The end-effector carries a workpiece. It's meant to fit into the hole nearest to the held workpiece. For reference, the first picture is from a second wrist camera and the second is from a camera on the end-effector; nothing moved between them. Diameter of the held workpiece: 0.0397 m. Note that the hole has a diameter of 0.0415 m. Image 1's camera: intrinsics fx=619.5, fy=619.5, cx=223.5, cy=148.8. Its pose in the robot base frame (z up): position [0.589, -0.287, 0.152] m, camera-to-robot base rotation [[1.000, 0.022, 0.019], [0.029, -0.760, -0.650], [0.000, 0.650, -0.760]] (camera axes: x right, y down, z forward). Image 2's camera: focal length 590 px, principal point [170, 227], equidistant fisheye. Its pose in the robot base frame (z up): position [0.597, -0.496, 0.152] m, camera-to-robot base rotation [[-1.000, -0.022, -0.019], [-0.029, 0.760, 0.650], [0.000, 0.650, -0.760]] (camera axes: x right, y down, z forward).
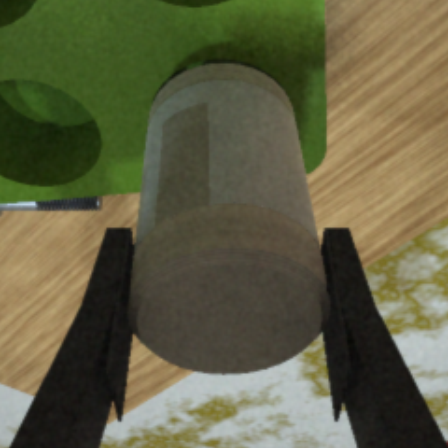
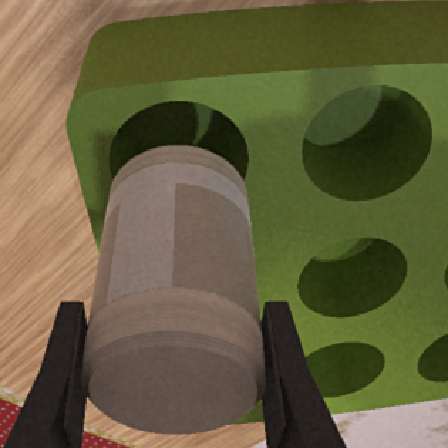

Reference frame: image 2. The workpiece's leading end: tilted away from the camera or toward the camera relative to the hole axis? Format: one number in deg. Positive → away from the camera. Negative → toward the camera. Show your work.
If it were straight, the workpiece would be seen about 38° from end-on
It's seen about 39° from end-on
Its back end leans 39 - 38 = 1° away from the camera, so its leading end points toward the camera
Answer: -1
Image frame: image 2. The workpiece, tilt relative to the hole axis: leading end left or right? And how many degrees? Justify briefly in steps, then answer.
Leading end at [178, 198]
50 mm back along its center line: [174, 337]
If it were straight, that would be at [180, 334]
The difference has a component of 6.2 px left
At about 4.4 px/mm, that's 6.2 / 4.4 = 1.4 mm
Its back end leans asin(1.4 / 50) = 2° that way, so its leading end points right
Answer: right, 2 deg
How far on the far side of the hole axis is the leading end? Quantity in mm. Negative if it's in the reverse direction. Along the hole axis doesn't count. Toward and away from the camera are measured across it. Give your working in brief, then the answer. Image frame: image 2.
Image 2: leading end at [178, 198], hole at [178, 162]
Image 1: leading end at [221, 121], hole at [221, 119]
Let g be the gap along the axis, d the offset away from image 2's camera, and s the offset to the right in image 2
s ≈ -0.3 mm
In image 2 it looks 10.4 mm out along the axis: 0.56 g + 0.83 d = 10.4
In image 1 it looks 0.6 mm out along the axis: 0.61 g - 0.79 d + 0.02 s = 0.6
Solving: g = 9.2 mm, d = 6.3 mm
Answer: 6.3
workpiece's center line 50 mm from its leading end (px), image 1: [227, 261]
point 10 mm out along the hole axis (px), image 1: [221, 141]
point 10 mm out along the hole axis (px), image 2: [179, 182]
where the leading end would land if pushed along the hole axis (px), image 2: [178, 180]
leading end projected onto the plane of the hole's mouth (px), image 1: [221, 101]
